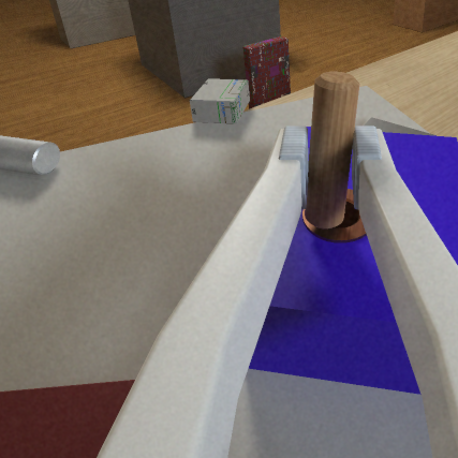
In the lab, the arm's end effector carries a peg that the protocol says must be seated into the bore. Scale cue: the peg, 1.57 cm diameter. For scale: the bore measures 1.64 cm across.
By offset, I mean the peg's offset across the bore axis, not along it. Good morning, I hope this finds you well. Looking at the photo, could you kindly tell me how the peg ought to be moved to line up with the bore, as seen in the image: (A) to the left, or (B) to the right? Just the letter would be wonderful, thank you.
B
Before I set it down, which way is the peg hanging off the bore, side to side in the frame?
Left
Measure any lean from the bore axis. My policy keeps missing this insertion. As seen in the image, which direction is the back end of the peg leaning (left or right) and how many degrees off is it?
Right, 4.8 degrees
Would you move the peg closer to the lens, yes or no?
No
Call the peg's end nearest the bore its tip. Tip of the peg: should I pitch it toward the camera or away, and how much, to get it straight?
Away, 4.2°
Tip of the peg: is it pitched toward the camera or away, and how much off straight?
Toward, 4.2°
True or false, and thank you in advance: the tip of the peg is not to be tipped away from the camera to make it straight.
False
